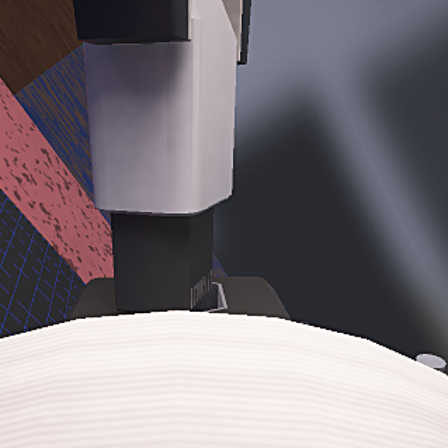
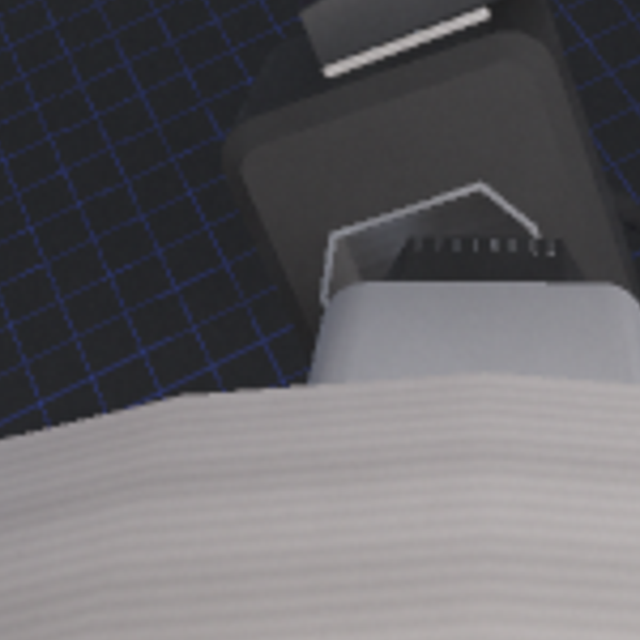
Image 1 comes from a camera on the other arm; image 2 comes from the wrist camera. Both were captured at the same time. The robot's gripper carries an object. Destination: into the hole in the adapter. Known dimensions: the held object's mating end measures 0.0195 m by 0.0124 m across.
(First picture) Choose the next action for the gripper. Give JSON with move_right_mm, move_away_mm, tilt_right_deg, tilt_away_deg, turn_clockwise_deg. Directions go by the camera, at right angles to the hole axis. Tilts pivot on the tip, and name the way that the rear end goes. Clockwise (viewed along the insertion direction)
{"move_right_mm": 3.5, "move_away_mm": 3.8, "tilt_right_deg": 0, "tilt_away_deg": 0, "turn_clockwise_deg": -20}
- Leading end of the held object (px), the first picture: (169, 296)
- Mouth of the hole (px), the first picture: (188, 295)
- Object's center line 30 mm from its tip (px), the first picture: (167, 119)
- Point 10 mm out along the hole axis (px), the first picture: (188, 243)
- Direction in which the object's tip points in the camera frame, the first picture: [0.00, 0.92, 0.39]
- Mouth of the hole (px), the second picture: (432, 276)
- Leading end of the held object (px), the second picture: (485, 300)
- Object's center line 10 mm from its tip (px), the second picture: (485, 345)
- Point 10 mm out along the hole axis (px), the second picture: (429, 319)
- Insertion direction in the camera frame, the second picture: [-0.04, -0.48, 0.88]
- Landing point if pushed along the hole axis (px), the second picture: (485, 296)
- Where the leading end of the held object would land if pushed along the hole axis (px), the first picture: (169, 302)
